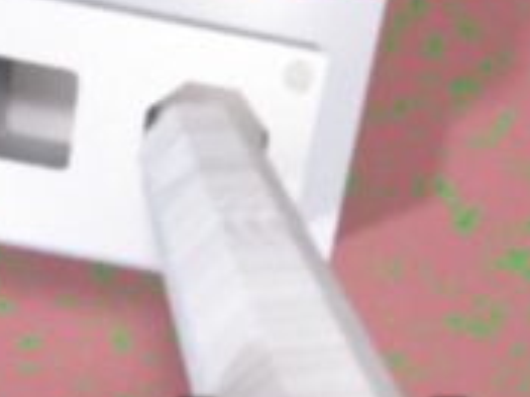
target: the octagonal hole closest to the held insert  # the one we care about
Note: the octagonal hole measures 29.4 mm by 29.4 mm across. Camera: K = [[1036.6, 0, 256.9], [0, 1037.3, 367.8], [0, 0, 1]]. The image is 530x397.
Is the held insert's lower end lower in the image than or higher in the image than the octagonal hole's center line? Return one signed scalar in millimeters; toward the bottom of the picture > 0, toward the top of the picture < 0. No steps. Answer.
+0.4
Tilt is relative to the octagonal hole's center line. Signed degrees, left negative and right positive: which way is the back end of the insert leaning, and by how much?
+11°
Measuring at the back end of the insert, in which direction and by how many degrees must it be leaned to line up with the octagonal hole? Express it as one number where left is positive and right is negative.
+11°
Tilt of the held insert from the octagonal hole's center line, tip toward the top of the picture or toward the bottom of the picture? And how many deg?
11° up
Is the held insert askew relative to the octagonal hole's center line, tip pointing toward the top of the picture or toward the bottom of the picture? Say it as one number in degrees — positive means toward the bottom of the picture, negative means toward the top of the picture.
-11
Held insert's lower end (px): (198, 160)
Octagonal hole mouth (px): (203, 147)
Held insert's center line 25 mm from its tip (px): (215, 204)
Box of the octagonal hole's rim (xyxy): [138, 80, 268, 211]
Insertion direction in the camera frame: [0.00, -0.35, 0.94]
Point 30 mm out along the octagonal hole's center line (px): (196, 169)
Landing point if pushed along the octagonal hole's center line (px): (201, 149)
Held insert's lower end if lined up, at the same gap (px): (200, 158)
